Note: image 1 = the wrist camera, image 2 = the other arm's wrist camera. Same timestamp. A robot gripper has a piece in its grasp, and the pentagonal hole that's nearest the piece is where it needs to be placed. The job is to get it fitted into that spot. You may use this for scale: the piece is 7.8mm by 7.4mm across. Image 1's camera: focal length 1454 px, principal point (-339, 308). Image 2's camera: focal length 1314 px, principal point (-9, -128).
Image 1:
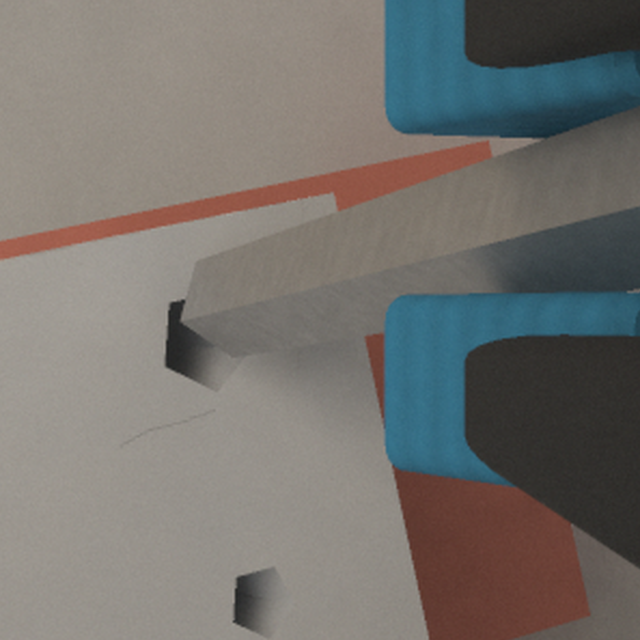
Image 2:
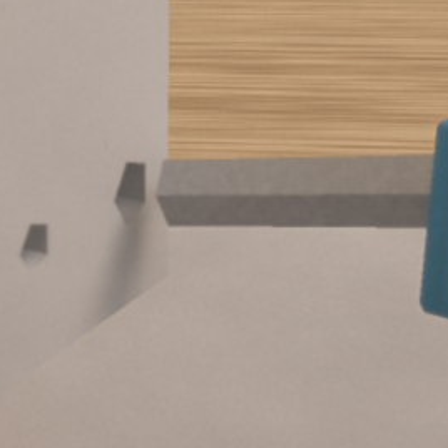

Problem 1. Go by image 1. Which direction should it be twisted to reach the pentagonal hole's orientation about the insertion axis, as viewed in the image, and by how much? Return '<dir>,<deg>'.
counterclockwise,11
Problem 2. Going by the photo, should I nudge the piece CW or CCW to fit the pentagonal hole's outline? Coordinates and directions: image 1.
Nudge it 11° CCW.
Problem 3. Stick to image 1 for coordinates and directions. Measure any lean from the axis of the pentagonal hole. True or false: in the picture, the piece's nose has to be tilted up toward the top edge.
True
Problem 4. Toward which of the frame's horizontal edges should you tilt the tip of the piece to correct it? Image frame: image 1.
Toward the top edge
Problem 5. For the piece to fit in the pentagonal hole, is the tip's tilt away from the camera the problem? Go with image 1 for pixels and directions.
Yes
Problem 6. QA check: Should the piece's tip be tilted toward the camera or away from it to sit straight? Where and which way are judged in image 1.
The tip should be tilted 11° toward the camera.
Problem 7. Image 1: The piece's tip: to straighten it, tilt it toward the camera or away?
Toward, by 11°.
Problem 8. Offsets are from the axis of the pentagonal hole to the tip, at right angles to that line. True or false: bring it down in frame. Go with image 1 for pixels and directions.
True
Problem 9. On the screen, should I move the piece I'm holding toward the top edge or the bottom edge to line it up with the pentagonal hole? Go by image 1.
bottom
